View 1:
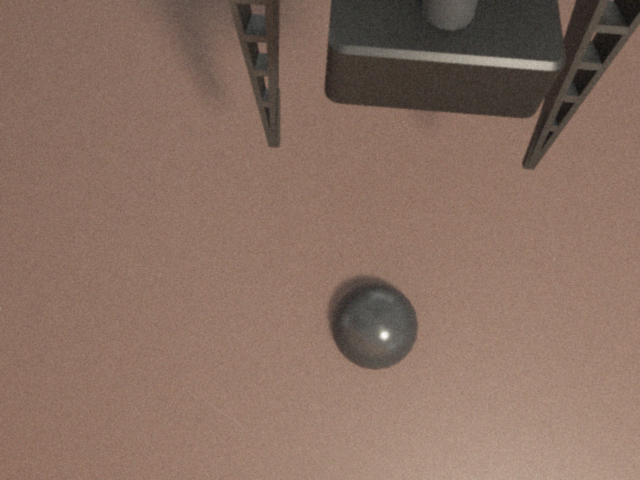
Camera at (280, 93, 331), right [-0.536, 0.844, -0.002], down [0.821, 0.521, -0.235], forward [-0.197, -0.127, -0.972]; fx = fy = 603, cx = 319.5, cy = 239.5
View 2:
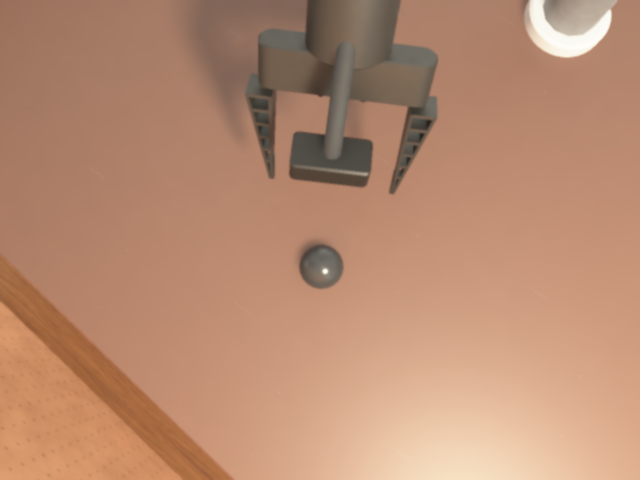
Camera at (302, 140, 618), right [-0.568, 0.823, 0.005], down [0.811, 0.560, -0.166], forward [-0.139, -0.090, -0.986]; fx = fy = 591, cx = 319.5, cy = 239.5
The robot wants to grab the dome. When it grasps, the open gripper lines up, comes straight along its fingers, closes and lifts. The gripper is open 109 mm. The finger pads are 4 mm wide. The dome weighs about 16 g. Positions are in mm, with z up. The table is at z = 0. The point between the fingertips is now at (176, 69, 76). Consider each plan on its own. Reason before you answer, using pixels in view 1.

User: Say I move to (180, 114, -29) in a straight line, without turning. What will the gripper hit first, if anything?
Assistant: Path of the gripper's tip: (400, 155) to (437, 261)
Height above the table: 76 mm to -29 mm
After 83 mm, a finger hits the table at (331, 227).
Answer: The table

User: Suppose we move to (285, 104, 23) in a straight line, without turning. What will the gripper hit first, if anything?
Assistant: Path of the gripper's tip: (400, 155) to (333, 406)
Height above the table: 76 mm to 23 mm
Nothing is in the way.
Answer: Nothing
